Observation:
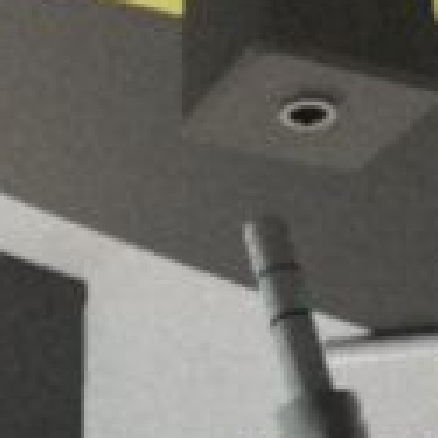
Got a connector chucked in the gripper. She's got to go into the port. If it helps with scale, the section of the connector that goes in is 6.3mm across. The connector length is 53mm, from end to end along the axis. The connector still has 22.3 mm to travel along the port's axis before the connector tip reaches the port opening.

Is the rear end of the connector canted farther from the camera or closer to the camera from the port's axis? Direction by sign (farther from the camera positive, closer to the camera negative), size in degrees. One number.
-6
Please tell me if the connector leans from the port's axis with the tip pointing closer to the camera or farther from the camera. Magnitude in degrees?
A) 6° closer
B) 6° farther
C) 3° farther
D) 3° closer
B
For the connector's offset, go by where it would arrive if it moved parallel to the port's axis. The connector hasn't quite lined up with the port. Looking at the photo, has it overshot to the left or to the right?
It has overshot to the left.
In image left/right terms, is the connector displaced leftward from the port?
Yes
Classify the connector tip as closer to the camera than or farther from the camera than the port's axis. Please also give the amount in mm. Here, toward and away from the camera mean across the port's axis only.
Closer, 7.8 mm
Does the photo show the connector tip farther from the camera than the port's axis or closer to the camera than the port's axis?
Closer
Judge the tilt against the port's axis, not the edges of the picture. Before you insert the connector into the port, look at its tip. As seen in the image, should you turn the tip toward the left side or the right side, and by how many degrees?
The right side, 11 degrees
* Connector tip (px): [264, 221]
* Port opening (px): [308, 114]
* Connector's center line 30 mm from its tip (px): [315, 407]
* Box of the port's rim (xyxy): [287, 104, 329, 125]
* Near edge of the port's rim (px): [307, 104]
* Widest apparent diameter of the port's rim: 42 px
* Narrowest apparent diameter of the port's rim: 21 px
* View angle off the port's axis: 60°
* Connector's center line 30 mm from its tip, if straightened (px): [274, 420]
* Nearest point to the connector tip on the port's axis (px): [317, 239]
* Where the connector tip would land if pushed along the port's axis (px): [258, 92]
